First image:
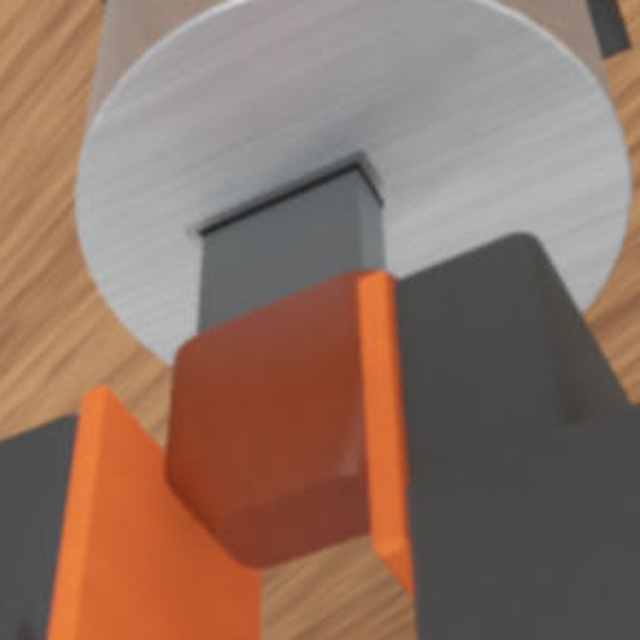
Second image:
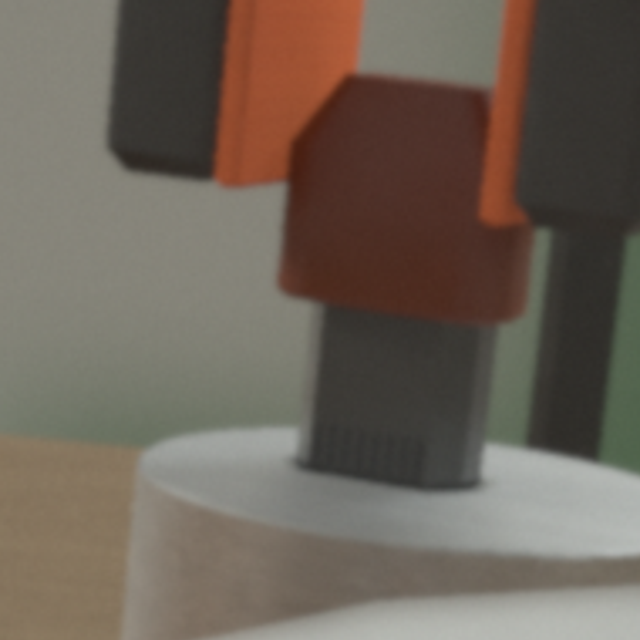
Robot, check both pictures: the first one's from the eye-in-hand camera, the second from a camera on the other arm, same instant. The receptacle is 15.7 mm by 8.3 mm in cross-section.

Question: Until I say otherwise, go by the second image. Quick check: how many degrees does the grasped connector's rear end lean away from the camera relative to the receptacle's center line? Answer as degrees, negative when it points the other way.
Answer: 0

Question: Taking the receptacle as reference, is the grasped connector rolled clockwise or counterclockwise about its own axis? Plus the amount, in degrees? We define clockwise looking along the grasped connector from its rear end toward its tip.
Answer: 0°

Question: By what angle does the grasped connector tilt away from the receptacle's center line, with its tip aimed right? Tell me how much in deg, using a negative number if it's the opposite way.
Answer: 0
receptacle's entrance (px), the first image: x=298, y=229
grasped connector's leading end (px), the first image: x=299, y=233
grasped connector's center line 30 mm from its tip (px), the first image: x=302, y=496
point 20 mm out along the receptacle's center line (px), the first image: x=300, y=394
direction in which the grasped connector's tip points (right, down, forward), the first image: [0.01, -0.66, 0.75]
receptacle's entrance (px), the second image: x=382, y=473
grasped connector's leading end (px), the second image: x=381, y=472
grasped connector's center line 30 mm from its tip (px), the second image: x=421, y=111
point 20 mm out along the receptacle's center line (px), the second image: x=408, y=235
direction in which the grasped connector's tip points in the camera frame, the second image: [-0.09, 0.97, 0.24]
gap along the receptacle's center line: 0.2 mm
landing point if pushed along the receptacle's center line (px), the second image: x=381, y=474
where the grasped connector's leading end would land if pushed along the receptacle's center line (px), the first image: x=299, y=232
